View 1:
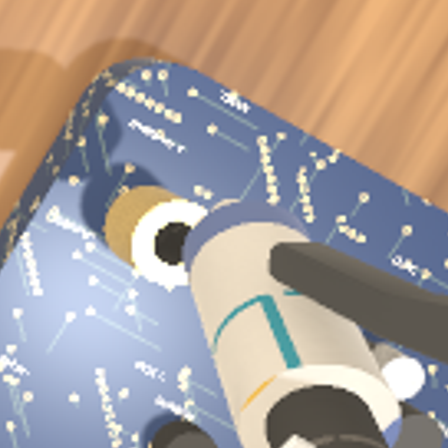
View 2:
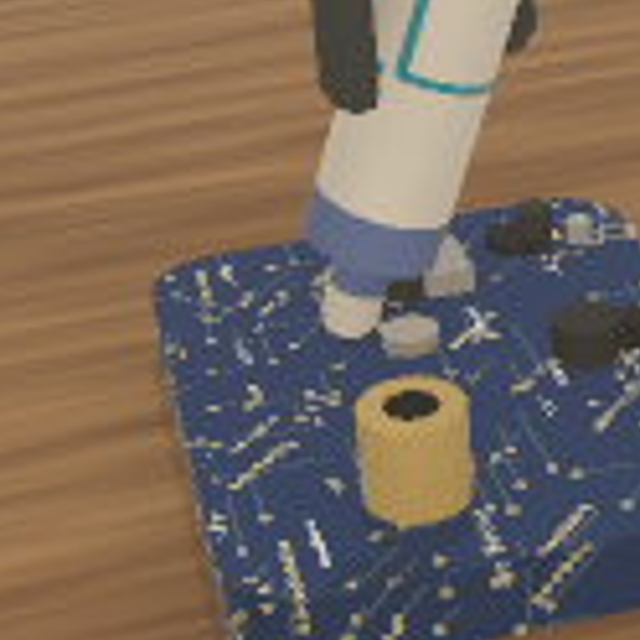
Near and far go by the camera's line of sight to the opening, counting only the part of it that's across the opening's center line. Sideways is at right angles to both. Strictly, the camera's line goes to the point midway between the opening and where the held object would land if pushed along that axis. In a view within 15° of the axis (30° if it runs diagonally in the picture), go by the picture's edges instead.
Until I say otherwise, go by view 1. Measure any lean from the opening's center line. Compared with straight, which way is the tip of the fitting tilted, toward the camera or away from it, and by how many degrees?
Away from the camera, 3.6°
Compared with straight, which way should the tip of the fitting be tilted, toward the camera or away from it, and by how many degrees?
Toward the camera, 3.6°
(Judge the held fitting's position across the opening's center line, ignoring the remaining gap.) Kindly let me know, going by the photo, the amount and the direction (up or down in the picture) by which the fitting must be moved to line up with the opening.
Down, 6 mm
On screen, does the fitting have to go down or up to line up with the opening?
Down
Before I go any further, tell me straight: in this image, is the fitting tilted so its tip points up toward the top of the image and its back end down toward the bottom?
Yes
